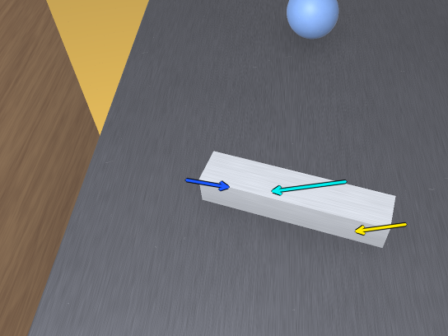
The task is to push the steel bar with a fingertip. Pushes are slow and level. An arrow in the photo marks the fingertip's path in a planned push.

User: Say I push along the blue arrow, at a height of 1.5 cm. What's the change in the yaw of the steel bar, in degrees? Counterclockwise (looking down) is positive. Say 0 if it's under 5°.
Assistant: 0
